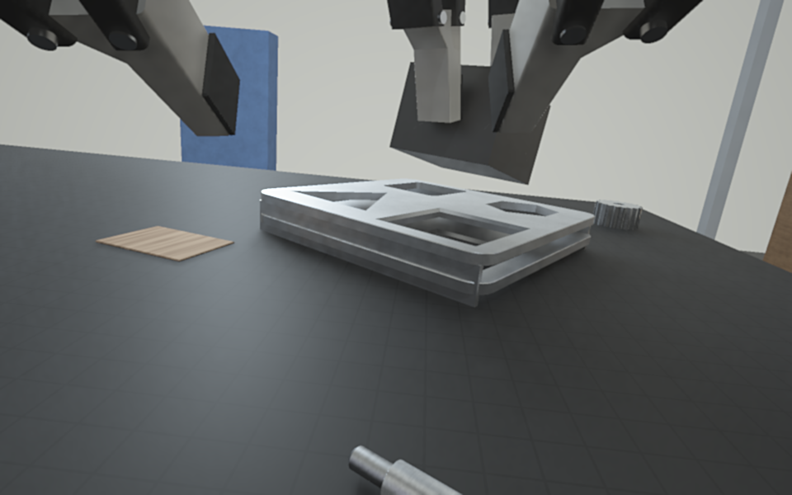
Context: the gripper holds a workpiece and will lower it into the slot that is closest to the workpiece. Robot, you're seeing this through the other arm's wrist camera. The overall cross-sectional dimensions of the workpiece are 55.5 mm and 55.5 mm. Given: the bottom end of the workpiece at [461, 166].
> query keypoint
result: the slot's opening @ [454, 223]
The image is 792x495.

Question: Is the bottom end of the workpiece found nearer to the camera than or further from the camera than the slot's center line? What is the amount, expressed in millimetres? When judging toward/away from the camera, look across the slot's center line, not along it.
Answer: Can't tell exactly from this view: probably between 7.0 mm nearer and 4.0 mm further. I'd look again from closer, or from another side.

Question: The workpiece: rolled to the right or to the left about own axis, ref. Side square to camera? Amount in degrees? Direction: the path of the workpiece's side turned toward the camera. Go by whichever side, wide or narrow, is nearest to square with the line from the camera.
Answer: left, 28°

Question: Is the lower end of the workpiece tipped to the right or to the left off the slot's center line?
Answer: left

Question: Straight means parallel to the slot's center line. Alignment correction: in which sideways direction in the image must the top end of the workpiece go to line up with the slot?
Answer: Left

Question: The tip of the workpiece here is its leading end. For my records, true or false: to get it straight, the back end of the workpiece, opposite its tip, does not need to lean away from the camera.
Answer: True

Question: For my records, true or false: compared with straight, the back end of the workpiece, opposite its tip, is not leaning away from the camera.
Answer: False

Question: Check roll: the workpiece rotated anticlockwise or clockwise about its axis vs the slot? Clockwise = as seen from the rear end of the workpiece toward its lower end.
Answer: anticlockwise

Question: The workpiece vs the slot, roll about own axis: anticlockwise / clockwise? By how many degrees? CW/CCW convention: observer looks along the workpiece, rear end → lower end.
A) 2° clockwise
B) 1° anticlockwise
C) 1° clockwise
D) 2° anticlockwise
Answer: D

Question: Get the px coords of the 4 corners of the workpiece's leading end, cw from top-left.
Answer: [389, 147], [487, 165], [528, 185], [441, 167]

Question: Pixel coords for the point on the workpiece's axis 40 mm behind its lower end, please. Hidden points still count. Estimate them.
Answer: [481, 90]

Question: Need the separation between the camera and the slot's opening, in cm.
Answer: 25.4 cm

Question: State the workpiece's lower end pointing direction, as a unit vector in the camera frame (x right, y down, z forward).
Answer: [-0.25, 0.96, 0.11]

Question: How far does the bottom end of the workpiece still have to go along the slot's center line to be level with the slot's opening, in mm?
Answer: 31.2 mm

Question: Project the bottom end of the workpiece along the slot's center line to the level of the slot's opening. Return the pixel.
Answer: [453, 224]
